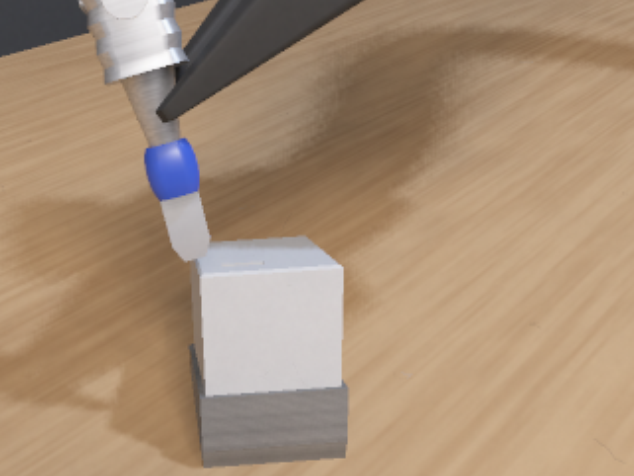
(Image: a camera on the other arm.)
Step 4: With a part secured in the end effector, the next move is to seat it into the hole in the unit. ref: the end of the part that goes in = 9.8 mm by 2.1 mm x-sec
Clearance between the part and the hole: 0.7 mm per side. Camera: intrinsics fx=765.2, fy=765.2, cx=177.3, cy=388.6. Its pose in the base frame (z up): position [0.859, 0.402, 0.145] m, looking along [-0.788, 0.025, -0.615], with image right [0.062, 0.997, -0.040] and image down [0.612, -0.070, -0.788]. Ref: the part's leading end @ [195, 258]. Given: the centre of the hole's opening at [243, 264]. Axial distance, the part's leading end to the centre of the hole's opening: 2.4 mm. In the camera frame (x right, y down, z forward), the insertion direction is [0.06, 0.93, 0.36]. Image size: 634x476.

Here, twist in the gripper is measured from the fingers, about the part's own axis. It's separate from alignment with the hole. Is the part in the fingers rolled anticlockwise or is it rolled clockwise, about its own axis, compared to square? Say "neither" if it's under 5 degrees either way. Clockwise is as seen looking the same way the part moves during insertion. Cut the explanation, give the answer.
Clockwise
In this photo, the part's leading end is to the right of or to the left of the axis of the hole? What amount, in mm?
12.1 mm left
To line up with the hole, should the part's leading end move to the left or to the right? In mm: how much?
12.1 mm right
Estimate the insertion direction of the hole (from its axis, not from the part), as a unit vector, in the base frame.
[0.29, 0.00, -0.96]
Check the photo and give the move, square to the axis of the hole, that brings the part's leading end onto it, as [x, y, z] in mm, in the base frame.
[-0.8, 12.3, -0.2]
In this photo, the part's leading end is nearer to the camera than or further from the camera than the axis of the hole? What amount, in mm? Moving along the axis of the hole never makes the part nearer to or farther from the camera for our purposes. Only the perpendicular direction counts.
Unclear from this view: somewhere between 4.0 mm nearer and 7.0 mm further. I'd look again from closer, or from another side.
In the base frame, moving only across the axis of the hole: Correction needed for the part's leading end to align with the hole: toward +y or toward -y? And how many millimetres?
12.3 mm +y
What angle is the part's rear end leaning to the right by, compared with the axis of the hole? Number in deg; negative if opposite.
-12
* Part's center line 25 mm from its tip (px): [169, 160]
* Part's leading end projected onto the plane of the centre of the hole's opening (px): [196, 267]
